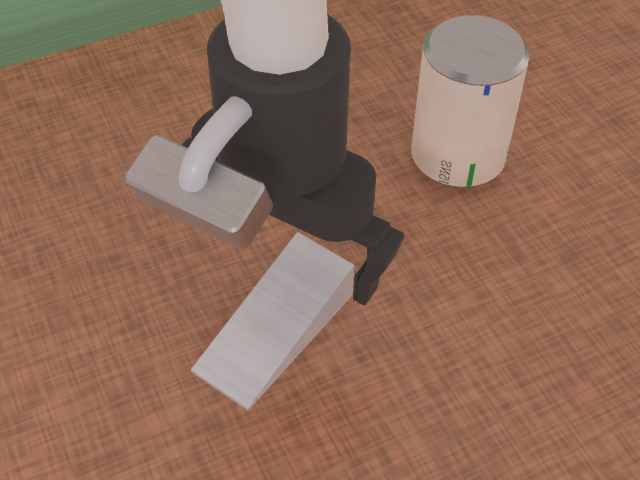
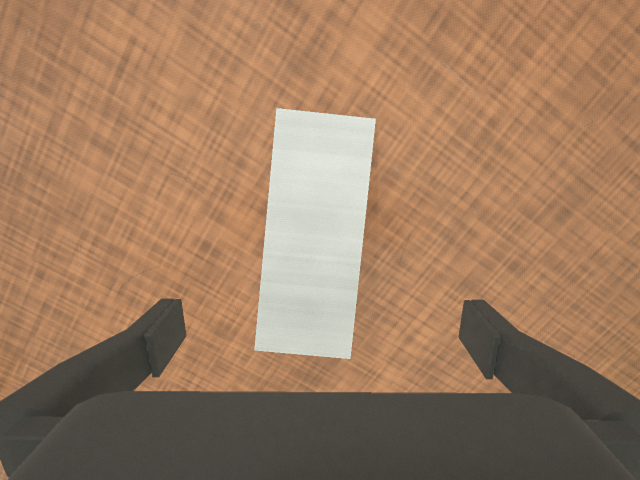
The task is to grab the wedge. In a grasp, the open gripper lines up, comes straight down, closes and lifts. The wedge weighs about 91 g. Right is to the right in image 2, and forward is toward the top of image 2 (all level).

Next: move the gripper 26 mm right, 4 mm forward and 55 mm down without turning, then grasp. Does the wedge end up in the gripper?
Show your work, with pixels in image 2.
Open fingertips: (270, 257) and (469, 258)
Their height above the table: 2 mm
Way in: a finger hits the wedge at (259, 291).
Answer: No

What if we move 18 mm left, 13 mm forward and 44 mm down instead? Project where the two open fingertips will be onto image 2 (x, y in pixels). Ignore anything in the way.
(179, 249) and (393, 249)

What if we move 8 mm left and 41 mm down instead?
(200, 275) and (413, 276)

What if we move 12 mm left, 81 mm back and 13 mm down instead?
(192, 444) and (406, 445)

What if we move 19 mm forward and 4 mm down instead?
(182, 270) and (463, 271)

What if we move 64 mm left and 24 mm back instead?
(39, 366) and (299, 367)

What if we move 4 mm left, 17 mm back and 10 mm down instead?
(189, 338) and (437, 339)
